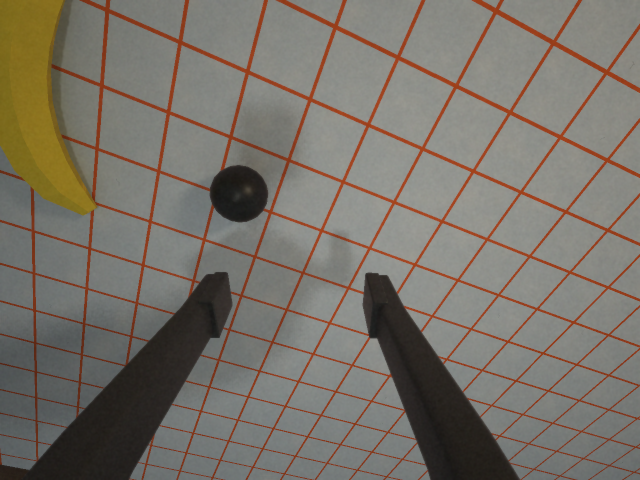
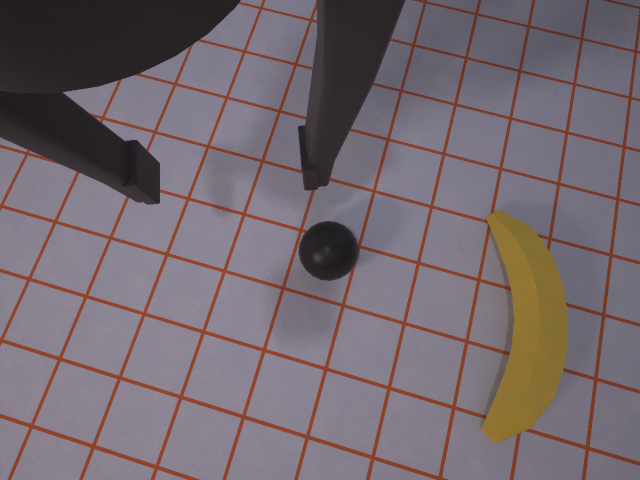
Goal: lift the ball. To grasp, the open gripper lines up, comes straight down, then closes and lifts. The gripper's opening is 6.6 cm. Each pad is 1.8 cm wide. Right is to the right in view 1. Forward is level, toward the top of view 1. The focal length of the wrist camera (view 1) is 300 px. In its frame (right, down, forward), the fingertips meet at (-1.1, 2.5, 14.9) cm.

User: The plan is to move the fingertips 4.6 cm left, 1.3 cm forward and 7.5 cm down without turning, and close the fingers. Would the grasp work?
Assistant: Yes

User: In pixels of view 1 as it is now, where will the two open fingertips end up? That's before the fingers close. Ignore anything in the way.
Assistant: (190, 210) and (284, 211)

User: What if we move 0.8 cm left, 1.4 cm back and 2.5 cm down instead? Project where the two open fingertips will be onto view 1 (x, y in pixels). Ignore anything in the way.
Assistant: (230, 284) and (342, 284)

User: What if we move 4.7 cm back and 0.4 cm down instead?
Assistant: (243, 353) and (357, 353)

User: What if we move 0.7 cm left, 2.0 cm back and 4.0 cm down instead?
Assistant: (240, 278) and (343, 278)

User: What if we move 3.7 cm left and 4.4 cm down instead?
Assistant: (189, 248) and (295, 248)

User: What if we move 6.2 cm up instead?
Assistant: (178, 406) and (390, 406)

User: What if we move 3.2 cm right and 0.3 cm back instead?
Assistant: (295, 294) and (426, 295)
